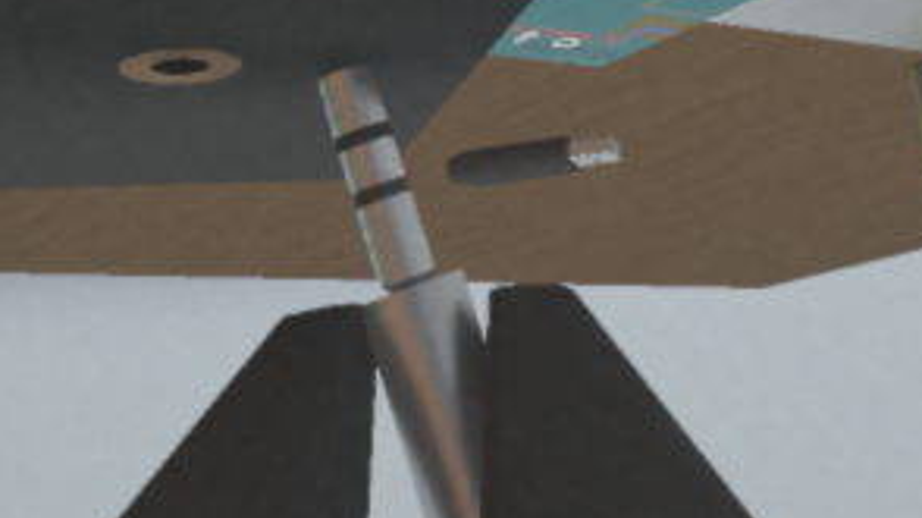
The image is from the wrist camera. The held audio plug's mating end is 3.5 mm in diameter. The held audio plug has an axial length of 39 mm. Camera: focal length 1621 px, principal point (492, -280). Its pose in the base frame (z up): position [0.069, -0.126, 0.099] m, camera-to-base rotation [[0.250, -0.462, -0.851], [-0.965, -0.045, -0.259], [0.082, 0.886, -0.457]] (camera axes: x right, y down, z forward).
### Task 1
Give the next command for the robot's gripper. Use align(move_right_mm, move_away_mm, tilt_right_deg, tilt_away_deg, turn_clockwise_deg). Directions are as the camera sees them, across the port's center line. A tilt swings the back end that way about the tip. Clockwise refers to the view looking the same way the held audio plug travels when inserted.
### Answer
align(-10.0, 0.2, -15, -7, 0)
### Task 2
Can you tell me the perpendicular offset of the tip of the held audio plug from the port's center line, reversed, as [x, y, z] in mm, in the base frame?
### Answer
[-1.6, 9.9, 0.0]
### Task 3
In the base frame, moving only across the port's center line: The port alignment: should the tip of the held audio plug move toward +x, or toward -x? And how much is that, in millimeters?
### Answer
1.6 mm -x
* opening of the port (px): (180, 66)
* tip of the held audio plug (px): (341, 65)
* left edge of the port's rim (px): (150, 67)
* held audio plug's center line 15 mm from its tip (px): (415, 303)
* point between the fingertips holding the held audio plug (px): (432, 318)
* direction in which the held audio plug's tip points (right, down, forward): [-0.33, -0.89, 0.30]
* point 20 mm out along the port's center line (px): (178, 411)
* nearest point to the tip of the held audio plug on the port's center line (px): (180, 74)
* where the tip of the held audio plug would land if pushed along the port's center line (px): (341, 57)
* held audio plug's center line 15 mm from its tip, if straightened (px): (351, 315)
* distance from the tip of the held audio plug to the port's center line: 10.0 mm
